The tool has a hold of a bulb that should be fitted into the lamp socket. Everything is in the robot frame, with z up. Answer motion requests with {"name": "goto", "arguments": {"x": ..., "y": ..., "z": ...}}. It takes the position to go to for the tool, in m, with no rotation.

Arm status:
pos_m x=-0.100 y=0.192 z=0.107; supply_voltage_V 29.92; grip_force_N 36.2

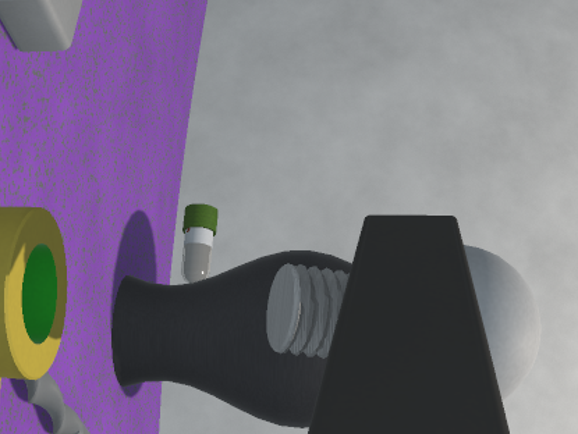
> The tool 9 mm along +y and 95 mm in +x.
{"name": "goto", "arguments": {"x": -0.005, "y": 0.201, "z": 0.107}}
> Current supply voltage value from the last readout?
29.92 V
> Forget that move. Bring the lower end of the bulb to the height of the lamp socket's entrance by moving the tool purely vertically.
{"name": "goto", "arguments": {"x": -0.100, "y": 0.192, "z": 0.070}}
